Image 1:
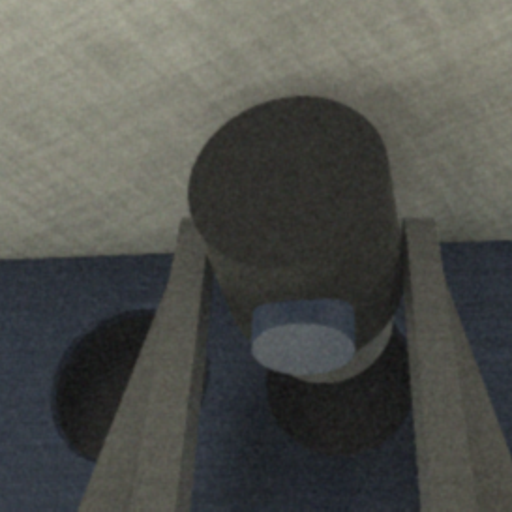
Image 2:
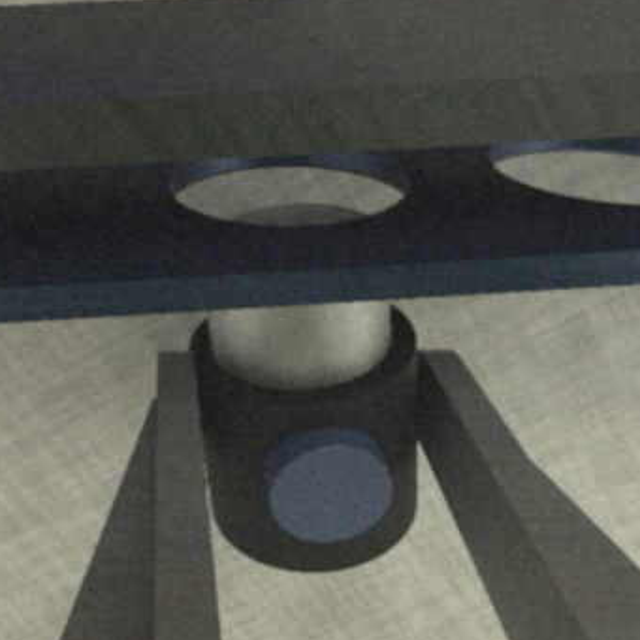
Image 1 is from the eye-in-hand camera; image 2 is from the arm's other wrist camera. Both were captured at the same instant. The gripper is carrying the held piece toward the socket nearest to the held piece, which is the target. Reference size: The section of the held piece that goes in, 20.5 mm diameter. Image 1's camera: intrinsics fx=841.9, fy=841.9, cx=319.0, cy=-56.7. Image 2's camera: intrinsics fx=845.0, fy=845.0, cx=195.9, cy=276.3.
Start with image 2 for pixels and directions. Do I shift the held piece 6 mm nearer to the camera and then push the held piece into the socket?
Not yet. Tilt the held piece's rear end 5 deg to the left, pivoting on its tip. Then make that move, and guide it straight in.
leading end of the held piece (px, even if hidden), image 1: [328, 318]
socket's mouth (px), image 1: [340, 371]
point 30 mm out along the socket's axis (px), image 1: [328, 263]
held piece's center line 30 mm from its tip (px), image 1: [296, 203]
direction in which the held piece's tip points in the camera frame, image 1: [0.15, 0.78, 0.61]
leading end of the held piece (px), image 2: [292, 237]
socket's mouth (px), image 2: [287, 208]
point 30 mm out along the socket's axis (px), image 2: [285, 447]
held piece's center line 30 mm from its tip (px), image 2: [309, 454]
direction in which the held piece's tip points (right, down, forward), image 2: [-0.12, -0.89, -0.45]
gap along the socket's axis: 6 mm
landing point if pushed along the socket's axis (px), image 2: [292, 188]
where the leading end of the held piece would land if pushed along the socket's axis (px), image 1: [330, 336]
